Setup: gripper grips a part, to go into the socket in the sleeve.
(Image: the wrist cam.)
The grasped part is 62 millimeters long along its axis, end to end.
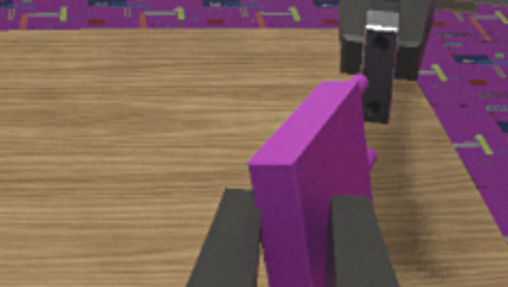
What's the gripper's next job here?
Swing the part's rear end 10° to the right, pivoting on its tip. Twist it 12° clockwise, as seen from its rear end. Shift the part 2 mm to the right and 1 mm toward the viewer. Then slide it straight in.

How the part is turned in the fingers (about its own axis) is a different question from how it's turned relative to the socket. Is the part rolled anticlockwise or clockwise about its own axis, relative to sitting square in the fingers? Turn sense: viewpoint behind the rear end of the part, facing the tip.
Anticlockwise

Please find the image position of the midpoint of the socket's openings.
[377, 76]

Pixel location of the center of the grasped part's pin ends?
[364, 119]

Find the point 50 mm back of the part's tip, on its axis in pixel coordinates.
[303, 209]

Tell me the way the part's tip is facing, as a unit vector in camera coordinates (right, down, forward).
[0.37, -0.34, 0.87]

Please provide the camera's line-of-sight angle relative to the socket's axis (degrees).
19°

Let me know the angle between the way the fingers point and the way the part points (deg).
17°

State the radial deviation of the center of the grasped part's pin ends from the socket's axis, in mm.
2 mm
